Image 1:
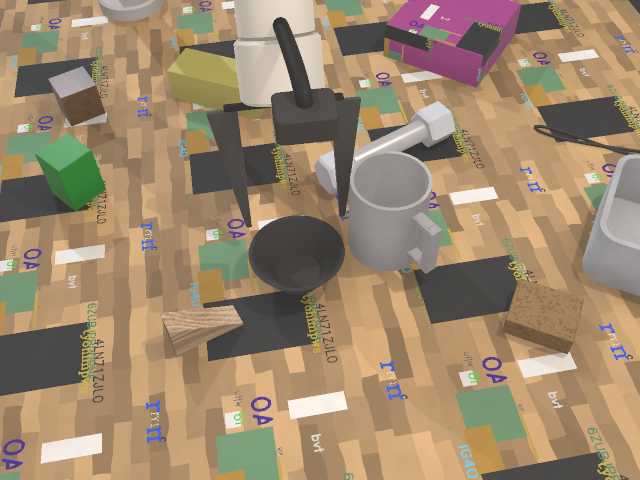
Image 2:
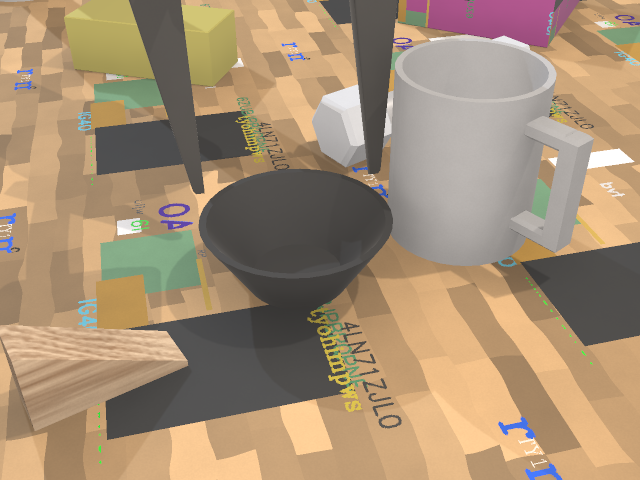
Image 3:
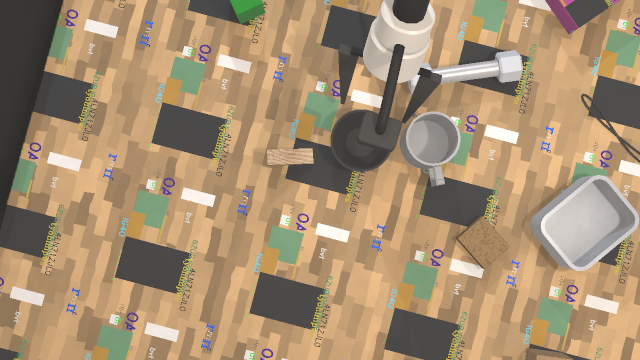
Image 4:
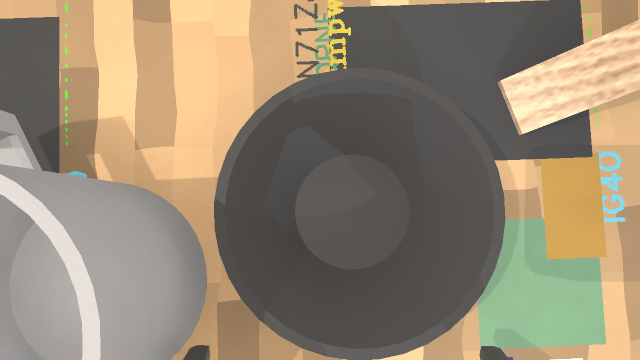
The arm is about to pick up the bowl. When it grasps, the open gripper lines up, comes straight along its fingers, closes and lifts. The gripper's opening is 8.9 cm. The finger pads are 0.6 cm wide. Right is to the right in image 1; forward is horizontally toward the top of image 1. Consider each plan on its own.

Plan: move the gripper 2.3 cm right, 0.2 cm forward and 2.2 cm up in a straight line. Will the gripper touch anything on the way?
Yes.

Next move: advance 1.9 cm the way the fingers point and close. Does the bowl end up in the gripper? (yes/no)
no

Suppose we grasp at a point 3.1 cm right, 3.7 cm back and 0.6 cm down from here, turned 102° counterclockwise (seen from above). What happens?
It's held firmly, and lifts cleanly.
